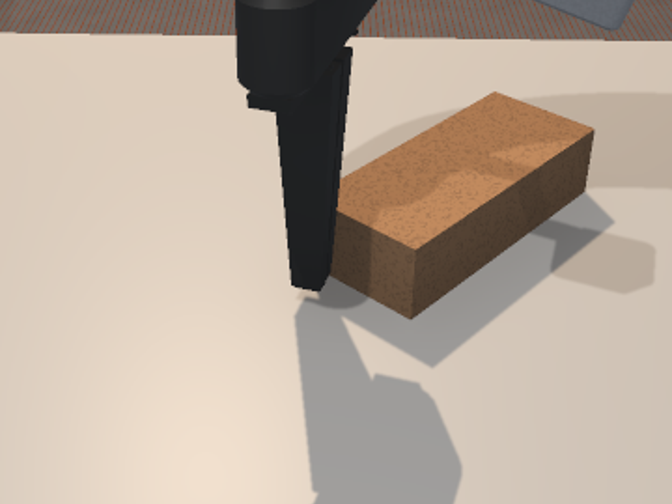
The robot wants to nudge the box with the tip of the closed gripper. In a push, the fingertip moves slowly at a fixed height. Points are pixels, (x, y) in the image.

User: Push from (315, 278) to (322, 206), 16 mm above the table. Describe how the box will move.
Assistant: It slides, and turns clockwise by about 20° (seen from above).
